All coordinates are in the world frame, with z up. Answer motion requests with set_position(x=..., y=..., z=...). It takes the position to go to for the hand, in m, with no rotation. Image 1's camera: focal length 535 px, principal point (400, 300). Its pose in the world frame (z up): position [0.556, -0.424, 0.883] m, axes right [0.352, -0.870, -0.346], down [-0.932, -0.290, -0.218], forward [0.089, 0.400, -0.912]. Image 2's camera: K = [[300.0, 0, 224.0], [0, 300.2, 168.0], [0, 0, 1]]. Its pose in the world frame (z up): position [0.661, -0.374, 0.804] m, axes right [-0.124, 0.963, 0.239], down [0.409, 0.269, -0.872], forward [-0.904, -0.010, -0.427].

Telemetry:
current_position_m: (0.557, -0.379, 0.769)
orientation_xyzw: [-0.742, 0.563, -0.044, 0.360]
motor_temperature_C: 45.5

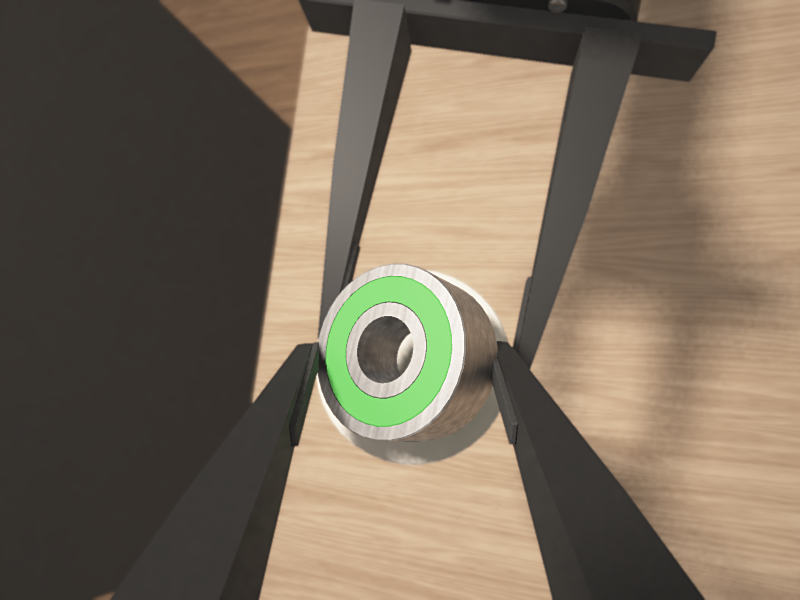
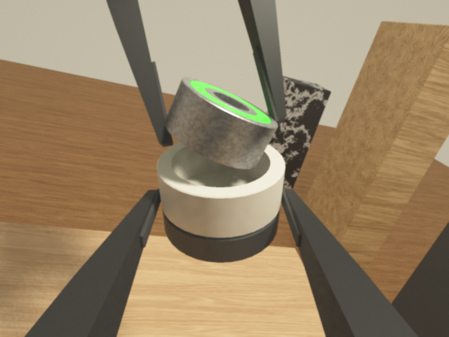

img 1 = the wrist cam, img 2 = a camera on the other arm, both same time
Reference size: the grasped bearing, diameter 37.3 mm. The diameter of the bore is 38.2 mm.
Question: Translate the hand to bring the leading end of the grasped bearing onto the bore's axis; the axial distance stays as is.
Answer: set_position(x=0.556, y=-0.376, z=0.770)

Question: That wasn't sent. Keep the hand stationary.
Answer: set_position(x=0.557, y=-0.379, z=0.769)
